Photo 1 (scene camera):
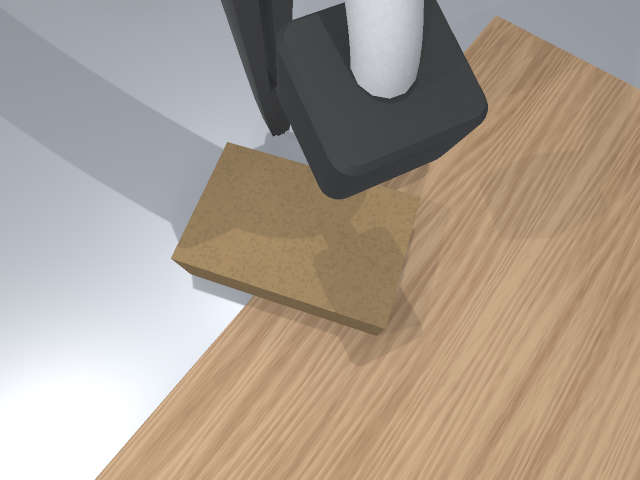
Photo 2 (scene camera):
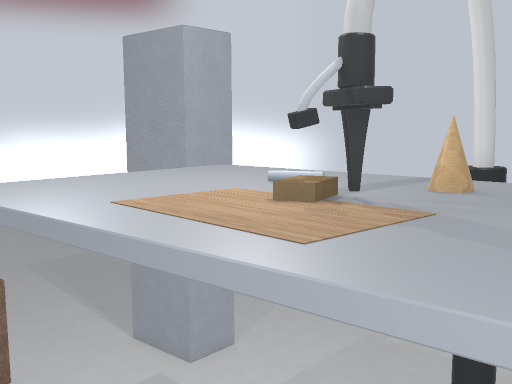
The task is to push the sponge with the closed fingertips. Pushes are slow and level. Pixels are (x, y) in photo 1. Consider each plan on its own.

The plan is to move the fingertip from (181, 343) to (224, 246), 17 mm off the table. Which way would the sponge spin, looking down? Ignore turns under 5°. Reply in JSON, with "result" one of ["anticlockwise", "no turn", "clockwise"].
{"result": "clockwise"}

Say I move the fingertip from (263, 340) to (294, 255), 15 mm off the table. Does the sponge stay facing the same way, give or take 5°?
Yes.

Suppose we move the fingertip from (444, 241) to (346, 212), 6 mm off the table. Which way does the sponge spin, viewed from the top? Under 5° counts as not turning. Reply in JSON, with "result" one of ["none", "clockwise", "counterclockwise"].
{"result": "counterclockwise"}

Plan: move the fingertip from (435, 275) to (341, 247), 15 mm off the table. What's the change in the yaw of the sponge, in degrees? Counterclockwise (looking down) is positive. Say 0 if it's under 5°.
0

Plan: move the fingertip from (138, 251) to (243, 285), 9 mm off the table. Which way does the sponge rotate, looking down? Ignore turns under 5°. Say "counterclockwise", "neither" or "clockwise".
counterclockwise

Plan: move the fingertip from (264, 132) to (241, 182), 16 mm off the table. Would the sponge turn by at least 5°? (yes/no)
yes
